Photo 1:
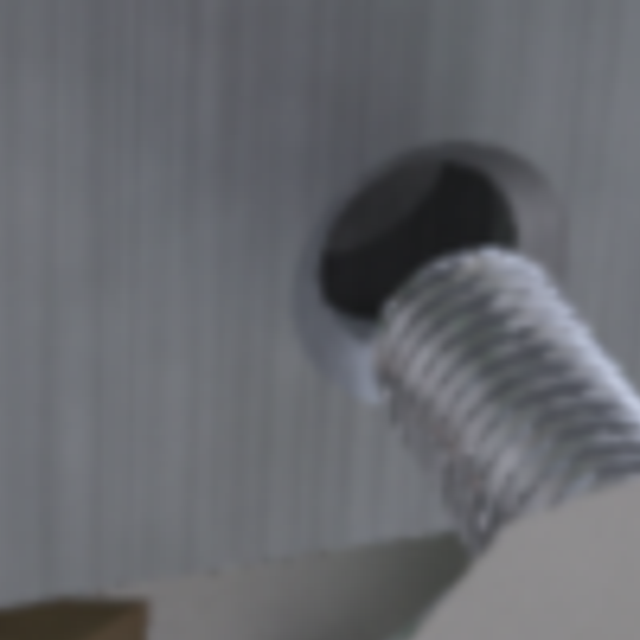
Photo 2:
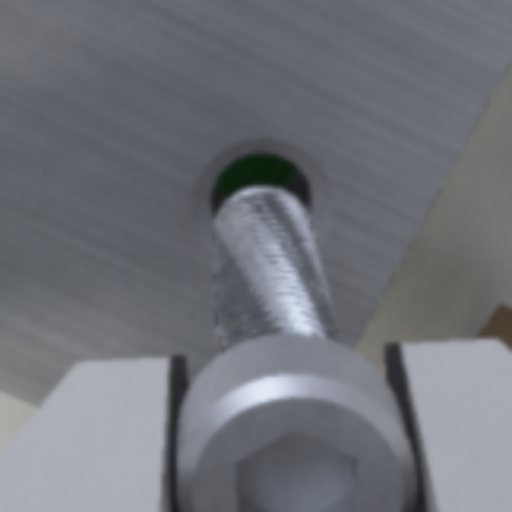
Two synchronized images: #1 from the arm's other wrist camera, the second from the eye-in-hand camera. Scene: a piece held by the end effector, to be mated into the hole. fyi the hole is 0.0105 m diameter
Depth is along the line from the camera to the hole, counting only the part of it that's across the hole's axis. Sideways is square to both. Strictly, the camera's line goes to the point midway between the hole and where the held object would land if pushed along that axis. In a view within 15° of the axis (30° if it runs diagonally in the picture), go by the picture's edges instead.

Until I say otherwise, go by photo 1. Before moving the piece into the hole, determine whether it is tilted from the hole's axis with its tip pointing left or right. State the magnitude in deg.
Right, 2°

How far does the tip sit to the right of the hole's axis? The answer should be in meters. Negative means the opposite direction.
-0.0005

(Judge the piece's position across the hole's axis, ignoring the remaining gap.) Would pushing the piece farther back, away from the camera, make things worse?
No

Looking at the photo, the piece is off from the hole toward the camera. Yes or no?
Yes
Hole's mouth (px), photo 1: (433, 275)
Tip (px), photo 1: (467, 339)
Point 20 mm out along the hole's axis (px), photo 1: (604, 503)
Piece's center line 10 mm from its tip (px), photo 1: (544, 455)
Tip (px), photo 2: (262, 233)
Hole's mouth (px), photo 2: (263, 207)
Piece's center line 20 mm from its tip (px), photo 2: (273, 318)
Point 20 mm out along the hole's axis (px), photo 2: (279, 276)
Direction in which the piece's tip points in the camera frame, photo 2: [0.04, -0.21, 0.98]
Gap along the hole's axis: 0.0063 m
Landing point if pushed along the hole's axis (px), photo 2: (257, 213)
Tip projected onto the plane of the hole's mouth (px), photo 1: (418, 274)
